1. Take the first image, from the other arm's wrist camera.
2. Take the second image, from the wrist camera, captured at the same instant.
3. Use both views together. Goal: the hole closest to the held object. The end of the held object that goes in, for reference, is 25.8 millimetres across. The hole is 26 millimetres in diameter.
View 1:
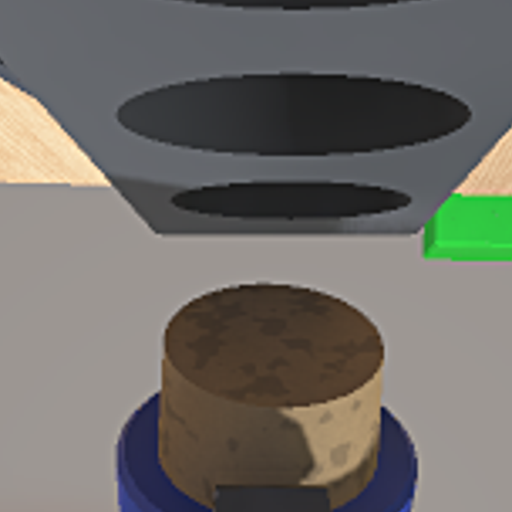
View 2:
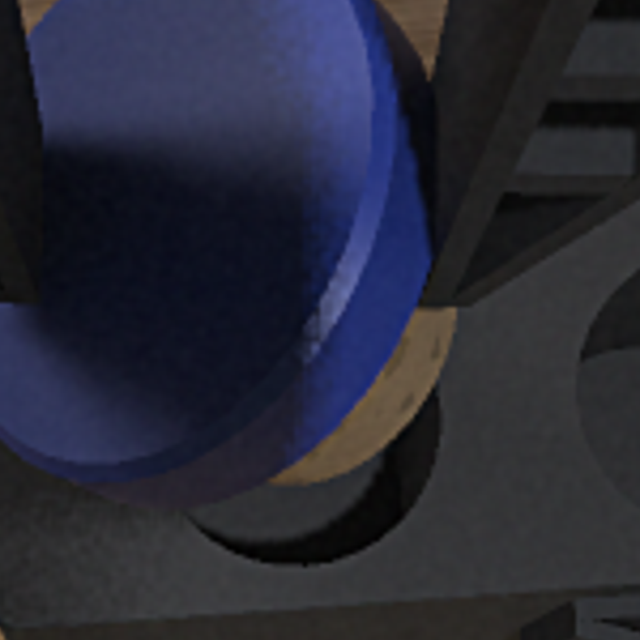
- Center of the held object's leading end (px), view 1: (274, 341)
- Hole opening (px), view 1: (291, 202)
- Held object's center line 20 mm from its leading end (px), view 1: (266, 482)
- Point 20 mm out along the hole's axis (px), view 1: (291, 392)
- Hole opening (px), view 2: (294, 420)
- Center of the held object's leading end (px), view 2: (314, 329)
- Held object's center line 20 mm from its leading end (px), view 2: (165, 219)
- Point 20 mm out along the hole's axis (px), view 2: (315, 323)
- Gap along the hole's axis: 14.6 mm
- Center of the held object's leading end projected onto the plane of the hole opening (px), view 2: (299, 399)
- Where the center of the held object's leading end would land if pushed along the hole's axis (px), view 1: (274, 201)
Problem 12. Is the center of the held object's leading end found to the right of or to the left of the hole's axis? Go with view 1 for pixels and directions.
Left
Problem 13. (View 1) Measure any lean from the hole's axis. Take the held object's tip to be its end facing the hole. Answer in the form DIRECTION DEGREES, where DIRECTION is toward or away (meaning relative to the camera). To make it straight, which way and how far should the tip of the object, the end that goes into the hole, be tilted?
away 35
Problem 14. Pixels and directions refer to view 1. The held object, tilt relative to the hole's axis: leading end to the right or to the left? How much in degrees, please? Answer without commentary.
Right, 3°
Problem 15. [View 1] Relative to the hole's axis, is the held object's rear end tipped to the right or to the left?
Left
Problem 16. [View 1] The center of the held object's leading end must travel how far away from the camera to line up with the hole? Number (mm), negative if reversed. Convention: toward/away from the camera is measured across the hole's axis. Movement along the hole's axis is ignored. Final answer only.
+0.6
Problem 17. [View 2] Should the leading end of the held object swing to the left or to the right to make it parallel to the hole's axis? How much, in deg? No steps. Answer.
Left, 34°
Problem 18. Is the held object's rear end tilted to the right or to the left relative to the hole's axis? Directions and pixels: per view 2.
Left
